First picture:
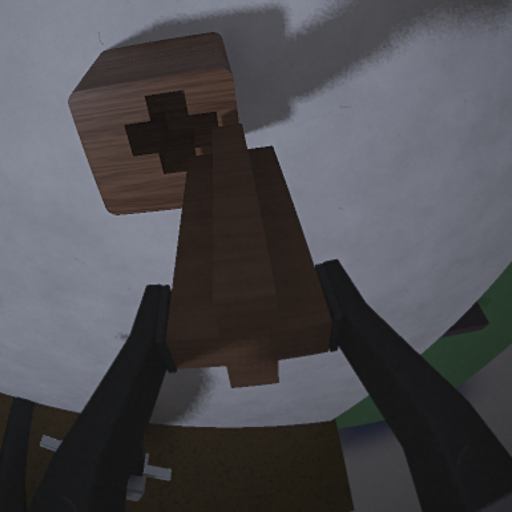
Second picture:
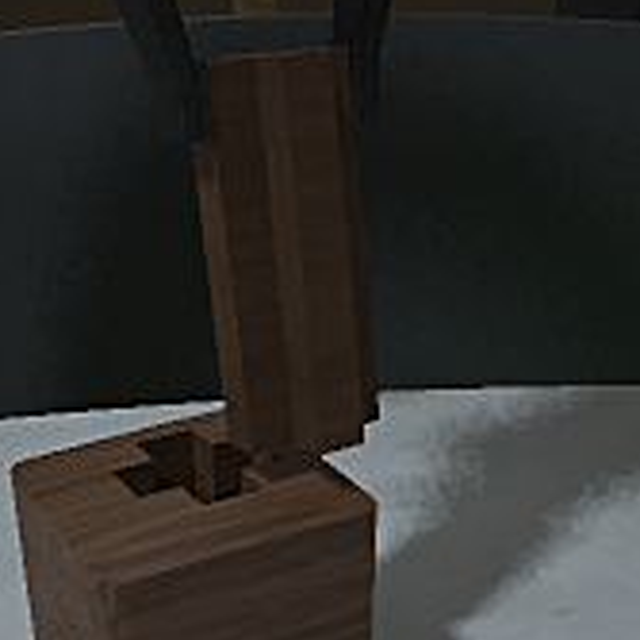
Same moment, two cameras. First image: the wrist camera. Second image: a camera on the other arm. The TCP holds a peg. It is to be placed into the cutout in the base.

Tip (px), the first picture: [232, 164]
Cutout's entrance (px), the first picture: [173, 134]
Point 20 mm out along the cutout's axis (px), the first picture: [170, 160]
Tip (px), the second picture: [305, 431]
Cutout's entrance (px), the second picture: [197, 465]
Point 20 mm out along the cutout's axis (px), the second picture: [193, 391]
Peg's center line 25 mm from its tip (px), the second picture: [295, 332]
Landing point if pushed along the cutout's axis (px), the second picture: [305, 463]
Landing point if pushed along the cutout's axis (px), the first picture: [230, 152]
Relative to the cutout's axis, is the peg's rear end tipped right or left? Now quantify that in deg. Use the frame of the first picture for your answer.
2 degrees left
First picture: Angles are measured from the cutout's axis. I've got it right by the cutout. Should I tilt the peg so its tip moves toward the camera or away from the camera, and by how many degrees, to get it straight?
Tip toward the camera, 8°
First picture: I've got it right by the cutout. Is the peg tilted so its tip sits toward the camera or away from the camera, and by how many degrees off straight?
Tip away from the camera, 8°
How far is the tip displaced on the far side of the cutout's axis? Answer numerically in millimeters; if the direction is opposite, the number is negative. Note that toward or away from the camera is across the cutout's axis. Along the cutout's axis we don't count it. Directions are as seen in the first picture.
10
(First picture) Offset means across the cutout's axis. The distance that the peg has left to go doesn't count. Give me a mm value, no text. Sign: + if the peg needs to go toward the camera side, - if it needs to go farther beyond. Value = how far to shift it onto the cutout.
10
